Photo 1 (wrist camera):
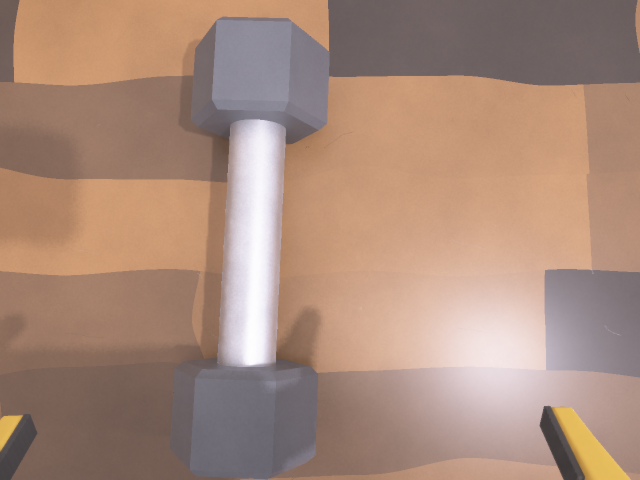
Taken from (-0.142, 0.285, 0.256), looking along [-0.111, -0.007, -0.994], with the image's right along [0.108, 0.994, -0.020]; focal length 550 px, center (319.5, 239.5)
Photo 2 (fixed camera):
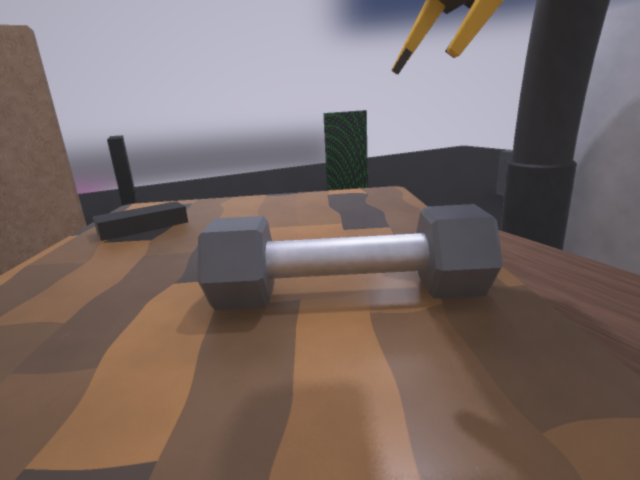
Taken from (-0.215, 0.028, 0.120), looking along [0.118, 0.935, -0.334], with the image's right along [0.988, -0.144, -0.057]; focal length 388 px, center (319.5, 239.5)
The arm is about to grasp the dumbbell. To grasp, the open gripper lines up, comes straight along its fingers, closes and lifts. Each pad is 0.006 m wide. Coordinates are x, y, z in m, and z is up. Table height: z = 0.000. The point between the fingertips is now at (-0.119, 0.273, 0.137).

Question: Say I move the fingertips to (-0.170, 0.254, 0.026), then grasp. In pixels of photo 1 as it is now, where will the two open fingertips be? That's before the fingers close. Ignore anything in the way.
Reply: (123, 245) and (376, 240)

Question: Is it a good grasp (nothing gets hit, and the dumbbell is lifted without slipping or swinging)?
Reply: Yes

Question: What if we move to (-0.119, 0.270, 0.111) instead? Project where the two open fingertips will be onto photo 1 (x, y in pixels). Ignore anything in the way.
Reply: (76, 401) and (488, 395)

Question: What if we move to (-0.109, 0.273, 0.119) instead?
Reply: (76, 449) and (519, 442)

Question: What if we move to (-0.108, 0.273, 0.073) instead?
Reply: (141, 413) and (470, 407)
